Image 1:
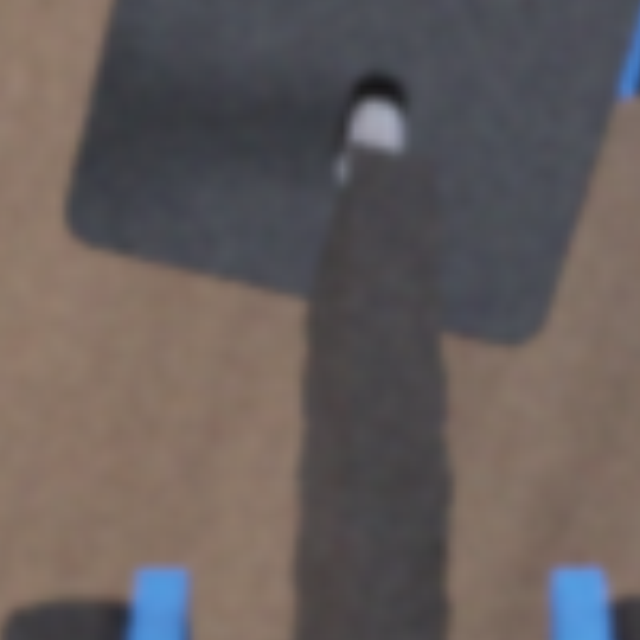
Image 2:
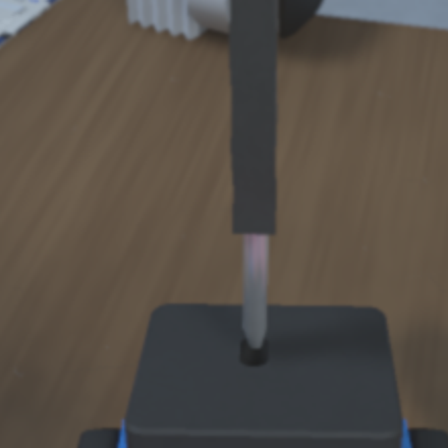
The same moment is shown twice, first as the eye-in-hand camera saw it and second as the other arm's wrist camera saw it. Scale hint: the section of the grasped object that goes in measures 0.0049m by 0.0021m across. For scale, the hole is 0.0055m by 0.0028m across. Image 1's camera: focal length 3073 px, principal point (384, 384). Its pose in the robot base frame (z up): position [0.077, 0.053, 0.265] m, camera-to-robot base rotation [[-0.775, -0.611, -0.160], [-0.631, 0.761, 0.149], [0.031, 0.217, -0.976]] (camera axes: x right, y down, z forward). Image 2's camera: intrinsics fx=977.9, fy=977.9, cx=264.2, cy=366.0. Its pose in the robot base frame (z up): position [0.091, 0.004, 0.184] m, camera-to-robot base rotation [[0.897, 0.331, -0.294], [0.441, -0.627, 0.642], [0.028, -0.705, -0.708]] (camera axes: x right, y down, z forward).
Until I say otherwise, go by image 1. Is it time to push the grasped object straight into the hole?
Yes. It's lined up and straight, so slide it straight in.
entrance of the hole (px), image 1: (371, 125)
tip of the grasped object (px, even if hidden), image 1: (368, 133)
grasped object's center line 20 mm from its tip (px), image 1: (369, 301)
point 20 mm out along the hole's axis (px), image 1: (372, 291)
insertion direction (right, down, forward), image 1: [-0.01, -0.43, 0.90]
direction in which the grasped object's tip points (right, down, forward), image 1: [0.00, -0.43, 0.90]
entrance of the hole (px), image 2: (254, 351)
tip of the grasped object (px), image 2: (255, 341)
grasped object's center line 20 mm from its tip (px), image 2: (255, 142)
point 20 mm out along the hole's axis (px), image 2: (253, 155)
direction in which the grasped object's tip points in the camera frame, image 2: [0.00, 0.84, 0.54]
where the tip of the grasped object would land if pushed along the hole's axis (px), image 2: (255, 351)
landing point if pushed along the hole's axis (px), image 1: (368, 125)
